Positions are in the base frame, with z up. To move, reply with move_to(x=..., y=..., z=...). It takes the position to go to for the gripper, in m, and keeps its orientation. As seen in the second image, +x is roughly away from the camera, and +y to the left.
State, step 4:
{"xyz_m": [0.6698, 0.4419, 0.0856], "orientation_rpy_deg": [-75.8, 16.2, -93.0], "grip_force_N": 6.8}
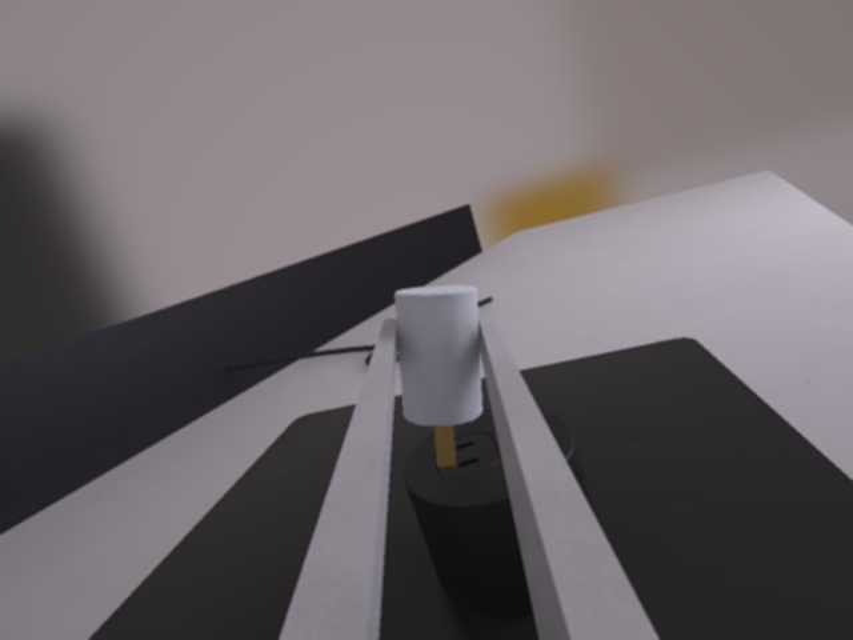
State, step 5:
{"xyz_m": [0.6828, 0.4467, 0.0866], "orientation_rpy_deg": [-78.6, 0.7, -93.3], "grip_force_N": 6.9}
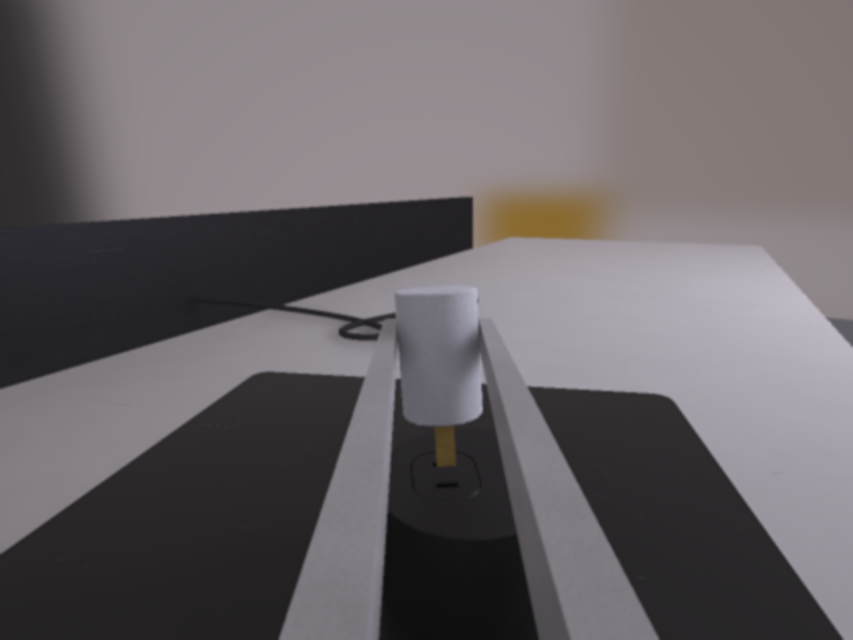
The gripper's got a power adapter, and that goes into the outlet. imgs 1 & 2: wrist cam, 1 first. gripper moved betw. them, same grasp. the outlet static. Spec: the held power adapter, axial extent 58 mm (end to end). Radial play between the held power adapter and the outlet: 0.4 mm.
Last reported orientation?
[-78.6, 0.7, -93.3]
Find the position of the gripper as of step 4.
[0.6698, 0.4419, 0.0856]
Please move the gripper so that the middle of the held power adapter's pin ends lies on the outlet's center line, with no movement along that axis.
move_to(x=0.6849, y=0.4468, z=0.0866)
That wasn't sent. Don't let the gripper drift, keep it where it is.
move_to(x=0.6828, y=0.4467, z=0.0866)
